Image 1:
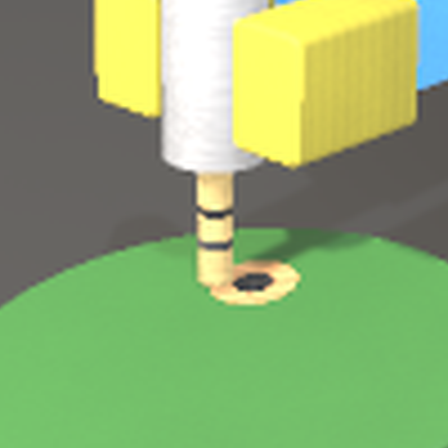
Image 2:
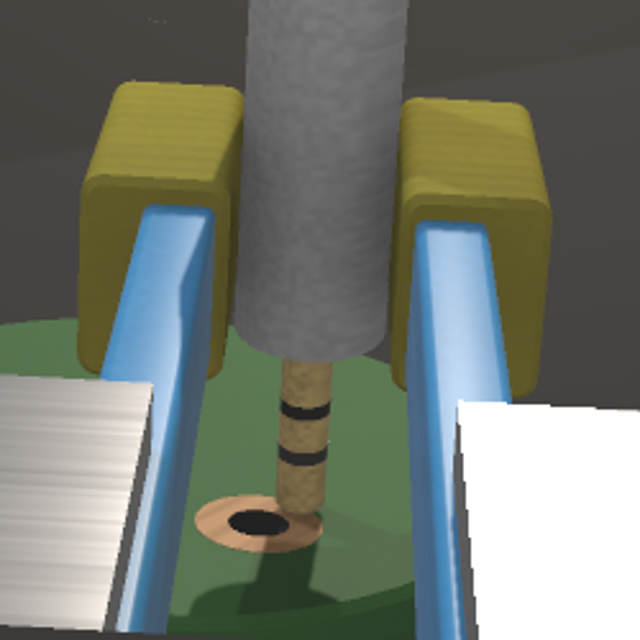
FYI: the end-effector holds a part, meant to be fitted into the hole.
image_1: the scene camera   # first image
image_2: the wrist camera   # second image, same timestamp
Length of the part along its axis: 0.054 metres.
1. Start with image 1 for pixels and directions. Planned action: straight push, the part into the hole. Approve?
No. Swing the part's back end 7 degrees left and 4 degrees towards the camera, pivoting on its bottom. Shift the part 3.8 mm right. Then slide it straight in.
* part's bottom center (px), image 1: (216, 283)
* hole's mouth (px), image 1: (253, 282)
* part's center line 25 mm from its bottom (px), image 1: (215, 47)
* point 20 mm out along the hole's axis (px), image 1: (231, 102)
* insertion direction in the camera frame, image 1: [0.13, 0.87, 0.47]
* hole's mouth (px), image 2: (258, 523)
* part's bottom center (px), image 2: (299, 506)
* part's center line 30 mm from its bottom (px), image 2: (322, 107)
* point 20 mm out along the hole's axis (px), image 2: (281, 244)
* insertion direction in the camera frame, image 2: [-0.08, 0.99, 0.15]
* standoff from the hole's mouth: 0.3 mm
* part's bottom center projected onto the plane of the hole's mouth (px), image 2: (298, 510)
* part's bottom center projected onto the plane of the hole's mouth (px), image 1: (216, 286)
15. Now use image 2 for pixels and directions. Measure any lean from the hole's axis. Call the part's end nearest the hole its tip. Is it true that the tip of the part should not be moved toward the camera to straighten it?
No
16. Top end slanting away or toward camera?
toward
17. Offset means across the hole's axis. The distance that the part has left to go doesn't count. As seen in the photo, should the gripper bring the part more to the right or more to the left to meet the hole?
It should bring it more to the left.
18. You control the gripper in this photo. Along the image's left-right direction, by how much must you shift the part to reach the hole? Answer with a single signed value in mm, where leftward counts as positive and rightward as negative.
+2.7 mm
